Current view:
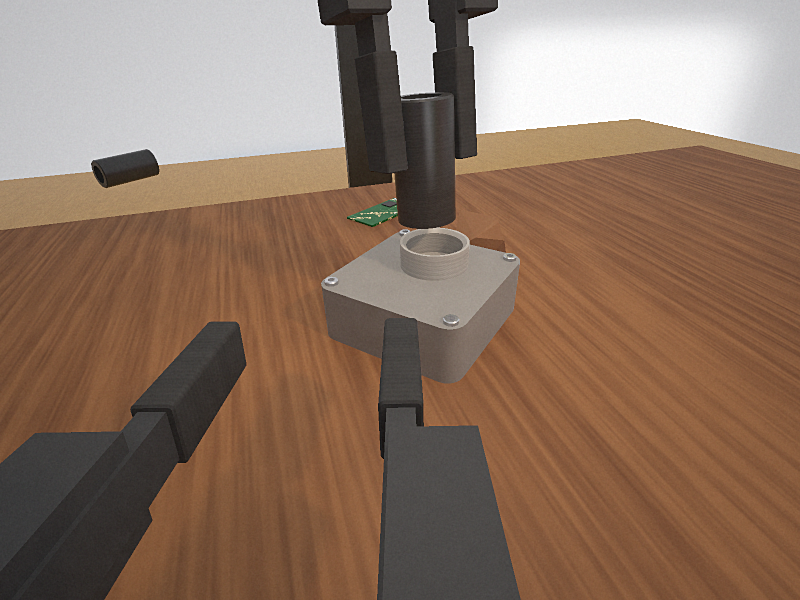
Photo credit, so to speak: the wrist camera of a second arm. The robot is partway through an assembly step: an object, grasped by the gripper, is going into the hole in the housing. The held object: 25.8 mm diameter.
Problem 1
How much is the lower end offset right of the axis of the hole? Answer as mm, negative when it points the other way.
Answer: -3.6
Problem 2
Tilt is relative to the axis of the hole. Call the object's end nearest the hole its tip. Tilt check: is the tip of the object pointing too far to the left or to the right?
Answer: right
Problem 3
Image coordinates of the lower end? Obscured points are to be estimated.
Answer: (426, 218)
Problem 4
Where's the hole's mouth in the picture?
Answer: (434, 241)
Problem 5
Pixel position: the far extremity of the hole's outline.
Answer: (434, 229)
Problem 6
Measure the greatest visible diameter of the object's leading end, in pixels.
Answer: 58 px
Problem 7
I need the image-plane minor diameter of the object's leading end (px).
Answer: 20 px
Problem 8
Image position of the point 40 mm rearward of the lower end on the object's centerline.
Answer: (422, 123)
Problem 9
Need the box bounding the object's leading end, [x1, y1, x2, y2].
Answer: [398, 208, 455, 228]
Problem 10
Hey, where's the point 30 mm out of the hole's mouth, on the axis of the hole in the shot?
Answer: (435, 175)
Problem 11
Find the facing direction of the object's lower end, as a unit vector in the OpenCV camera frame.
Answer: [0.08, 0.86, 0.50]
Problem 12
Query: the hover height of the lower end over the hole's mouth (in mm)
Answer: 10.7 mm
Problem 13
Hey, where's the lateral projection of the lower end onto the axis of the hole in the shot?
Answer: (434, 218)
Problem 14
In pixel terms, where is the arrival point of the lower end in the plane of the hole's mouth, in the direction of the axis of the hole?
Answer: (426, 240)
